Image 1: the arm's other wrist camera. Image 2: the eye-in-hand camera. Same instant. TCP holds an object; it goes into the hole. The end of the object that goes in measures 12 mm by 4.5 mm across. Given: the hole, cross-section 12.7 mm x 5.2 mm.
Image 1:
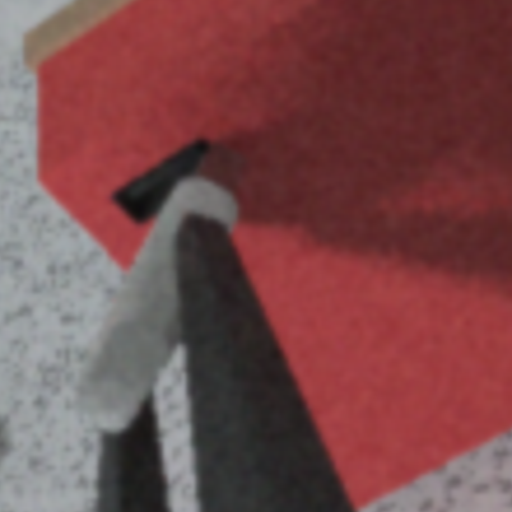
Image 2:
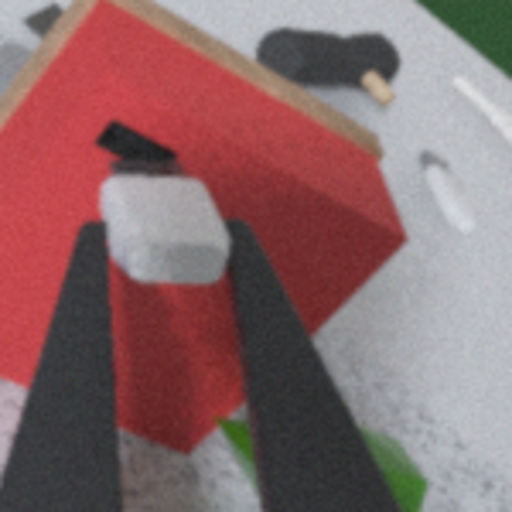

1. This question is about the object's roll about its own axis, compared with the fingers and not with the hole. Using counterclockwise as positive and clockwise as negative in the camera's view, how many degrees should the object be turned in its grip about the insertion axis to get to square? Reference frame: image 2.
+4°

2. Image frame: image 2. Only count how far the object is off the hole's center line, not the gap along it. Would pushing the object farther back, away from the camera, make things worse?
Yes

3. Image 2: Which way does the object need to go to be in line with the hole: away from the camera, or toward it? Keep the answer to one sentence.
It needs to go toward the camera.

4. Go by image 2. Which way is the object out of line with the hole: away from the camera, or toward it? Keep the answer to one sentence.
It is out of line away from the camera.

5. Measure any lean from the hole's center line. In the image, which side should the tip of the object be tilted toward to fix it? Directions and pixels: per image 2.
Right

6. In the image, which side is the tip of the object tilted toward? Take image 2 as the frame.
Left

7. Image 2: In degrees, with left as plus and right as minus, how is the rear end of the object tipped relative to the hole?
-4°

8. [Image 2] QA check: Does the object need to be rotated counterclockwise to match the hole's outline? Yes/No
No

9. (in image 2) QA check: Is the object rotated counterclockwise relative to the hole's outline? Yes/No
Yes

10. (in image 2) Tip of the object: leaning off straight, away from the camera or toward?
Away

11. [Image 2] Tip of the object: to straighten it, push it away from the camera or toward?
Toward
